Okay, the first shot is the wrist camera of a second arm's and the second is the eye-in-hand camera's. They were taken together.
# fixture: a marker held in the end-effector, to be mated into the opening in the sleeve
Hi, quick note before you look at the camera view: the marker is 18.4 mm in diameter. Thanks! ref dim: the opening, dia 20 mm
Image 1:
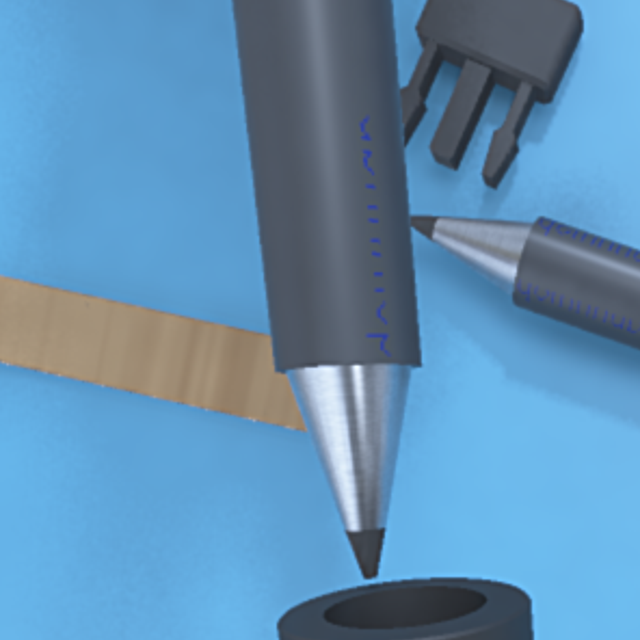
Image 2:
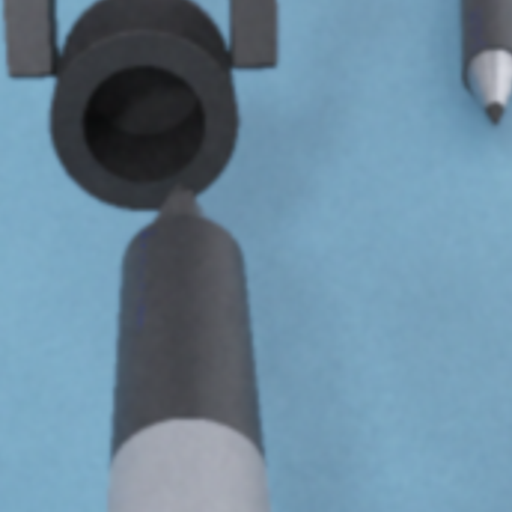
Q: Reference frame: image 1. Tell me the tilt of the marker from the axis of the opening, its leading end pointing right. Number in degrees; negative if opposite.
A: -1

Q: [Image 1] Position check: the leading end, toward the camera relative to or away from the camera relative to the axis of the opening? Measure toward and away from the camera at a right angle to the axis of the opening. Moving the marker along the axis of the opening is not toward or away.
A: Away

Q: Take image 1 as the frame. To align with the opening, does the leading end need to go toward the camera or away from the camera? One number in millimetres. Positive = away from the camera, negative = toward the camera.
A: -11.1

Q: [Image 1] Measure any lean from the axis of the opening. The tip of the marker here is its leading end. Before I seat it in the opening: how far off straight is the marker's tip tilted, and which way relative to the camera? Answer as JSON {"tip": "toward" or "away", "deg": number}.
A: {"tip": "toward", "deg": 3}

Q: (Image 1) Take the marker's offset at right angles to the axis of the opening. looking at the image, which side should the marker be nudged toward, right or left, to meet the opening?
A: right

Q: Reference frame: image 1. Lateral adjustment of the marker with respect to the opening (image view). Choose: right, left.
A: Right
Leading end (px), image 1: (370, 577)
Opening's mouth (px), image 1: (406, 605)
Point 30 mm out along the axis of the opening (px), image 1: (379, 352)
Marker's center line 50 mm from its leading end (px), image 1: (330, 173)
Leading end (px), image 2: (181, 187)
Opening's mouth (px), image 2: (144, 125)
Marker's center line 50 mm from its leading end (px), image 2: (185, 357)
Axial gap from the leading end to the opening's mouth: 1.6 mm
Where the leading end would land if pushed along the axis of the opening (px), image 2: (181, 183)
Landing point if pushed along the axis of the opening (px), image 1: (371, 589)

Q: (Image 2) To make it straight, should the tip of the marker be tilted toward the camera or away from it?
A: The tip should be tilted 3° away from the camera.

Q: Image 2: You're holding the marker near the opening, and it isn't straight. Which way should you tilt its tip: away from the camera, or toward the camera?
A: away
